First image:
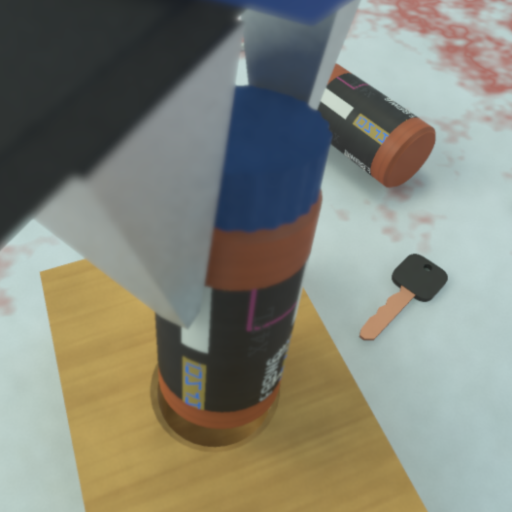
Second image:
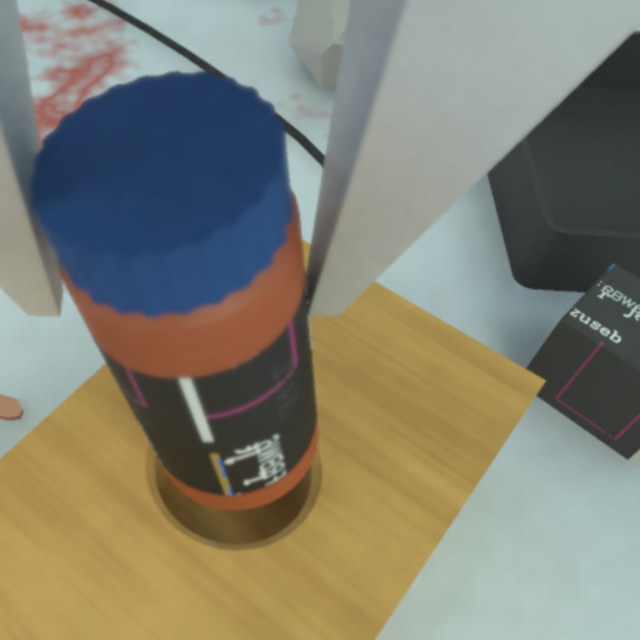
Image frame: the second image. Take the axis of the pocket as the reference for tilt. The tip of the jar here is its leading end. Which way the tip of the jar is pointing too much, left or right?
It points too much to the right.

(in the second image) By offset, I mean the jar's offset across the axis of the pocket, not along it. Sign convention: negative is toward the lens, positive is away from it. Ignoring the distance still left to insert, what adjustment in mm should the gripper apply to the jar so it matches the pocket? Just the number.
-2

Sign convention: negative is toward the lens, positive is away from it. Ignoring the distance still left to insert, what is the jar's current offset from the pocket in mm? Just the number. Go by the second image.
2

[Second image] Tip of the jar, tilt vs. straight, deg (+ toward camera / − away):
-3.5°

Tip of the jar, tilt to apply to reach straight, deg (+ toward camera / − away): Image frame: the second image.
3.5°

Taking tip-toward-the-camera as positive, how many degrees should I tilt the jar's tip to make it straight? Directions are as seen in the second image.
3.5 degrees
